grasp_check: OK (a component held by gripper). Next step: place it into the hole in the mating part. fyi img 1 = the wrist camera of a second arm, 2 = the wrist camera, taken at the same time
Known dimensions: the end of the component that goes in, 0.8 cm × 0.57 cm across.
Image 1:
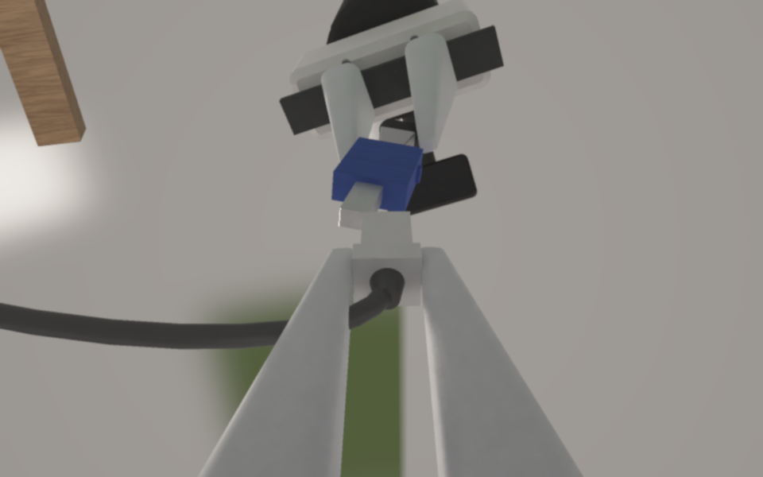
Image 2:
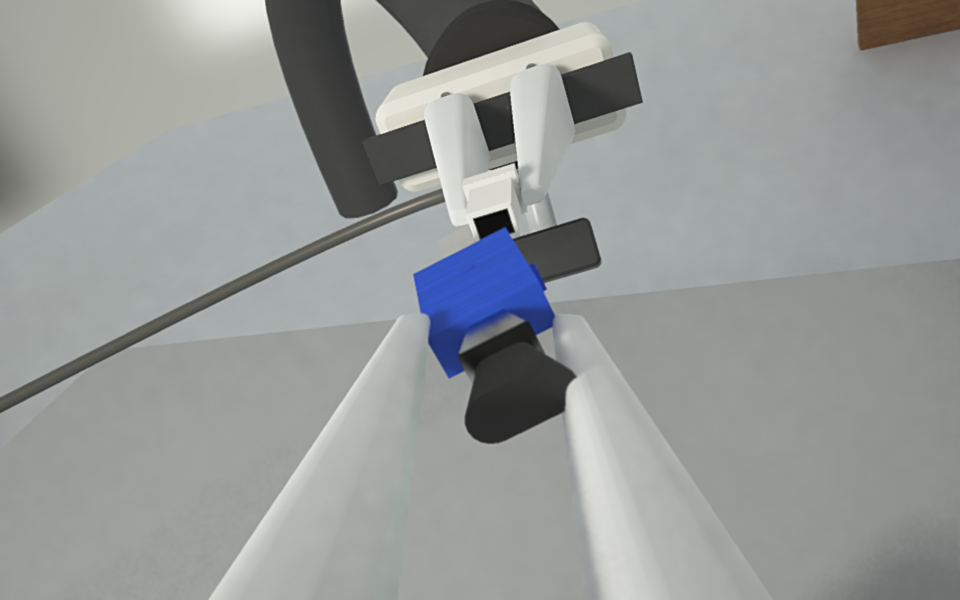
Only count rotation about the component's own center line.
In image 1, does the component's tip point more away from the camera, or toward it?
toward
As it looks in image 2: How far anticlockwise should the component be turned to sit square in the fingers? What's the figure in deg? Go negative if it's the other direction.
-25.1
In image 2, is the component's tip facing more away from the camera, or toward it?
away
